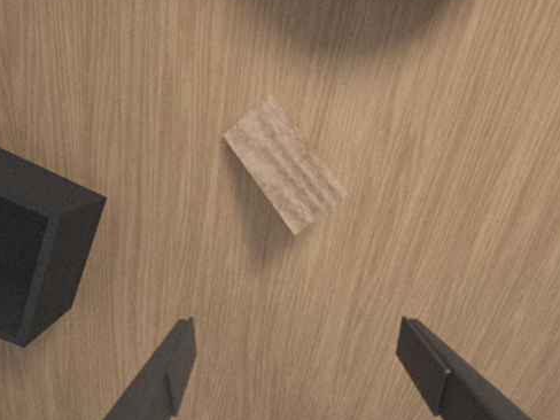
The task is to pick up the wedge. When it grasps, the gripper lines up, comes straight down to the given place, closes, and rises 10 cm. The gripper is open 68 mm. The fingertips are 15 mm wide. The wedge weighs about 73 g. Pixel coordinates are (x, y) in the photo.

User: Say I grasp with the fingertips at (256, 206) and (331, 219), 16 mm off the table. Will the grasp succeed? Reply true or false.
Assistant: false
